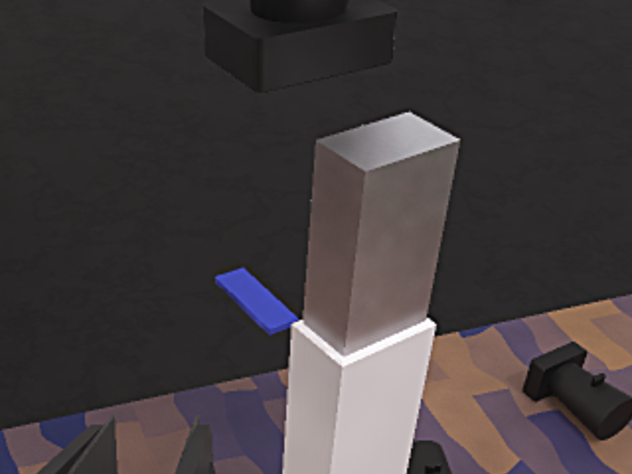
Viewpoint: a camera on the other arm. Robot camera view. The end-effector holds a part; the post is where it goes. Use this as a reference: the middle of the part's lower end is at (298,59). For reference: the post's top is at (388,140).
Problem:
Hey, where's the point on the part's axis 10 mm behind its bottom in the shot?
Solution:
(299,5)
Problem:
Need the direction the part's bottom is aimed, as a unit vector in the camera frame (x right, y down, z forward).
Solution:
[-0.01, 0.72, 0.69]
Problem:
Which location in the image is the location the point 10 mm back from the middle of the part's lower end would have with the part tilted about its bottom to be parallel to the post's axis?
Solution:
(300,5)
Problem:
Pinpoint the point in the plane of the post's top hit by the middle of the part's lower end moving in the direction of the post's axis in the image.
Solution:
(296,86)
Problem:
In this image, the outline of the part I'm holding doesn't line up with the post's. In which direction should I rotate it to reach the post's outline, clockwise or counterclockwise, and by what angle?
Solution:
Counterclockwise, 5°.
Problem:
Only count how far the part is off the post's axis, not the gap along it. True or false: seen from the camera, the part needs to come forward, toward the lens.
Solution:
True
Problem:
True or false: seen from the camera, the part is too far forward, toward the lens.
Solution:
False
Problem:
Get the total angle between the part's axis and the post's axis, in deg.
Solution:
2°
